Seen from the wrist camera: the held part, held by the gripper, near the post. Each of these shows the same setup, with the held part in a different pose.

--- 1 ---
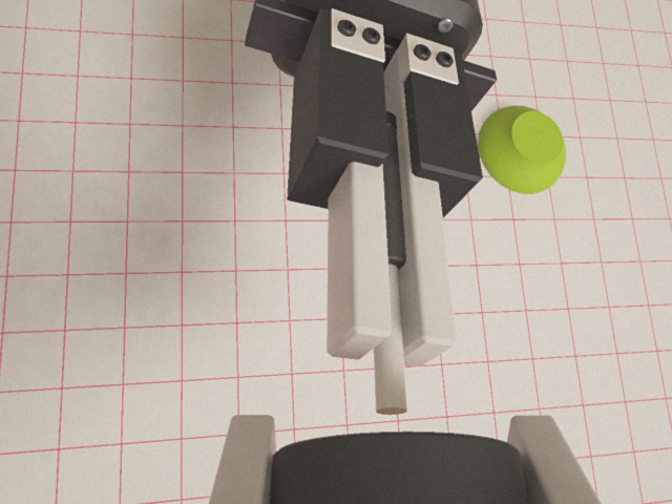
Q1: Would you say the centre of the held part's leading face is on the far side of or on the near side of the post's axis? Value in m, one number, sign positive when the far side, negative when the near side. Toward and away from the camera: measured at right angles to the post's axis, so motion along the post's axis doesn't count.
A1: 0.000
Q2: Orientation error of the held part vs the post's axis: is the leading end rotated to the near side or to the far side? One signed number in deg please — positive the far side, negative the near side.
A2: 0
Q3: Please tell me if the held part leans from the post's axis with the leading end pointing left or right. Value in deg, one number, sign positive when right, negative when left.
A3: 0
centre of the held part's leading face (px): (393, 455)
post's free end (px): (391, 411)
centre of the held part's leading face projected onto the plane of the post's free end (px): (391, 411)
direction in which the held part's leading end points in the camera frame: [0.00, -0.87, 0.50]

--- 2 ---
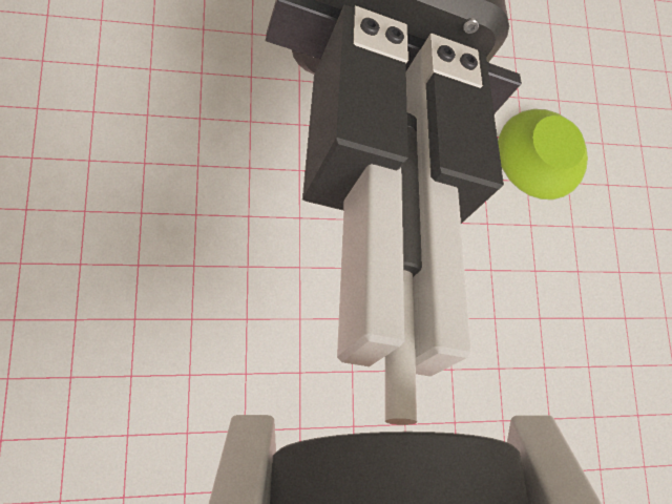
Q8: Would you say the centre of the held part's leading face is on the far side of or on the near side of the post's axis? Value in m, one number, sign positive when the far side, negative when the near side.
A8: +0.001
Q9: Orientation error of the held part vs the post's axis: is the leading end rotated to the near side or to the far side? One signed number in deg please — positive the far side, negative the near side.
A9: 0
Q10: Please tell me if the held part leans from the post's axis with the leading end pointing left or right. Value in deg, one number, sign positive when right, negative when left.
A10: -3
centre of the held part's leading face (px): (393, 455)
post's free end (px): (400, 421)
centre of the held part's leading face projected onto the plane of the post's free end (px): (393, 422)
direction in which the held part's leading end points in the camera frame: [0.00, -0.87, 0.50]

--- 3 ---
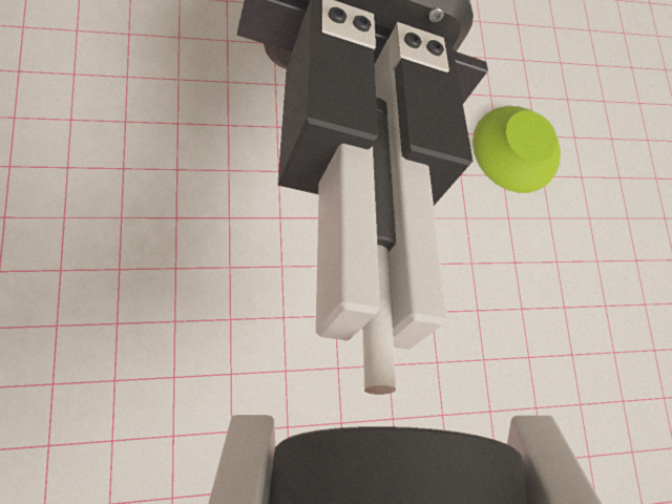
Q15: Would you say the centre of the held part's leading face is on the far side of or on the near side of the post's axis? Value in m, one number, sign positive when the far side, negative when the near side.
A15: +0.005
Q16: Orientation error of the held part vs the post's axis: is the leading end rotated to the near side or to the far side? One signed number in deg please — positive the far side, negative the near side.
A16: 0
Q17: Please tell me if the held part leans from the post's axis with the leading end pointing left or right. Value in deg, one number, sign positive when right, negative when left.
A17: +3
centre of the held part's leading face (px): (395, 454)
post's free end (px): (380, 390)
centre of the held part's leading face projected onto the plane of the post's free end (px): (392, 395)
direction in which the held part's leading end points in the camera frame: [0.05, -0.85, 0.52]

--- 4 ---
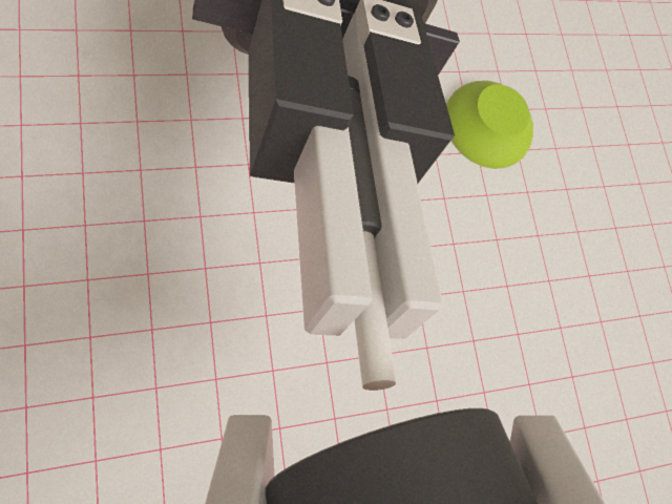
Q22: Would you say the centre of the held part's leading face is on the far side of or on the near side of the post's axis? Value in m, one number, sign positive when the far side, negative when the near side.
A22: +0.012
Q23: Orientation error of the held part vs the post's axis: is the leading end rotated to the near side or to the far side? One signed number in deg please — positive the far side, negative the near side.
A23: 0
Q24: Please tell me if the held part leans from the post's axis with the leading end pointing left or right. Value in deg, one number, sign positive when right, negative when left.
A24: -11
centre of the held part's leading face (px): (382, 453)
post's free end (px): (379, 385)
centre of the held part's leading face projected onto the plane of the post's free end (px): (375, 400)
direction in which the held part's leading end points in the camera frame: [-0.28, -0.82, 0.51]

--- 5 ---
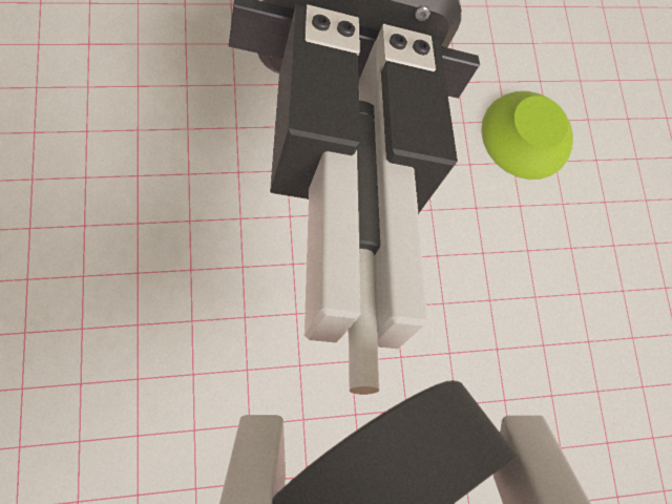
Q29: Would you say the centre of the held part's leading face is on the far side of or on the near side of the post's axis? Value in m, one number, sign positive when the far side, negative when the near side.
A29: -0.001
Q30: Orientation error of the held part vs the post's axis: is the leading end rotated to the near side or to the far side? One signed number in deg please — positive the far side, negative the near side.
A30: 0
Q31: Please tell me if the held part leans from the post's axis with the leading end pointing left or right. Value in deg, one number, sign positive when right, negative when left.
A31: -32
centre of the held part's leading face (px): (363, 451)
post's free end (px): (364, 390)
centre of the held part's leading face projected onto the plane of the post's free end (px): (361, 389)
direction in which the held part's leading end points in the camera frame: [-0.53, -0.72, 0.45]

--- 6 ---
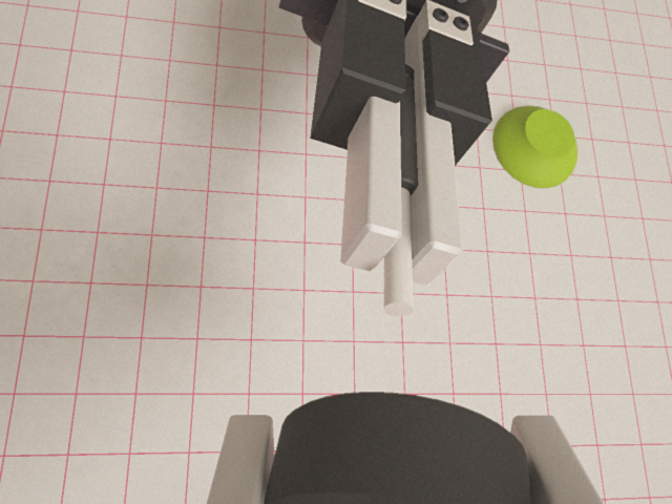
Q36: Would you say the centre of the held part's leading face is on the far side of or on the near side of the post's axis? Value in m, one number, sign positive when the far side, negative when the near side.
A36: +0.006
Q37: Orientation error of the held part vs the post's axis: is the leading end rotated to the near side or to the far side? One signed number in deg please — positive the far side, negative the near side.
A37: +8
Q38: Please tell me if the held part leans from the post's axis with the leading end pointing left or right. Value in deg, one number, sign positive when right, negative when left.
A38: +5
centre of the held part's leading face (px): (399, 448)
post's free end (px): (398, 309)
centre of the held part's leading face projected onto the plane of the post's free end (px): (398, 320)
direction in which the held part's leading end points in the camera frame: [0.16, -0.74, 0.66]

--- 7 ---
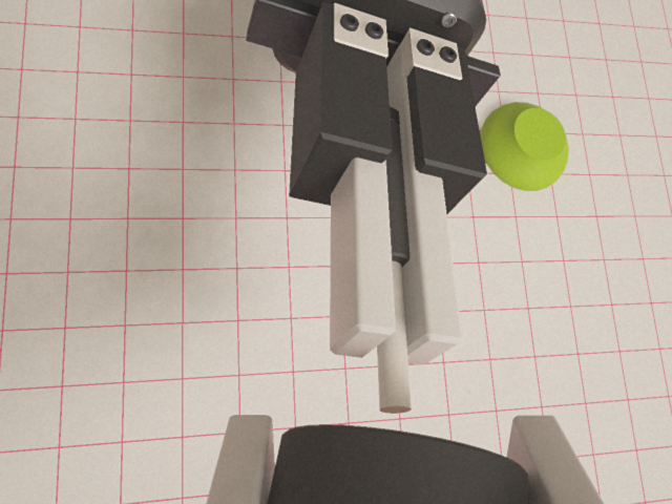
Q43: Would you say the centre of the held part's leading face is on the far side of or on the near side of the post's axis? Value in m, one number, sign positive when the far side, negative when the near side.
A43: +0.002
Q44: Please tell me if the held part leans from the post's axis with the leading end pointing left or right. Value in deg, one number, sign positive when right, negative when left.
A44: +9
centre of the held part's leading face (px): (400, 455)
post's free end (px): (395, 409)
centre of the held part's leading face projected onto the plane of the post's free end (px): (397, 411)
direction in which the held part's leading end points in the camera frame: [0.16, -0.86, 0.48]

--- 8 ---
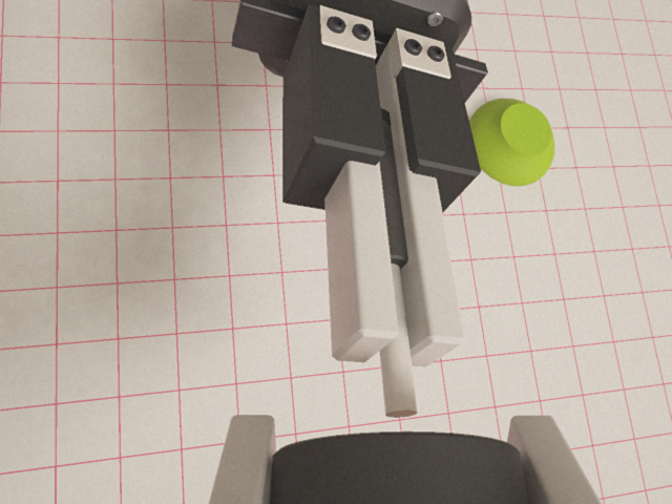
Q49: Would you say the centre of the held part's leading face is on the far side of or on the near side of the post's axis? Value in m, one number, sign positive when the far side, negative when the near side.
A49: +0.002
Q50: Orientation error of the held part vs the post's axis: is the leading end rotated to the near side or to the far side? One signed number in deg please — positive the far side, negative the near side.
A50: 0
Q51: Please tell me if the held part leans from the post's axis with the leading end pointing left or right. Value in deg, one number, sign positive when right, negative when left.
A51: +3
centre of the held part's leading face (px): (393, 455)
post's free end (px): (401, 414)
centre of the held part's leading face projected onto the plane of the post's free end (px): (389, 416)
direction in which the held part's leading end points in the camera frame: [0.00, -0.87, 0.50]
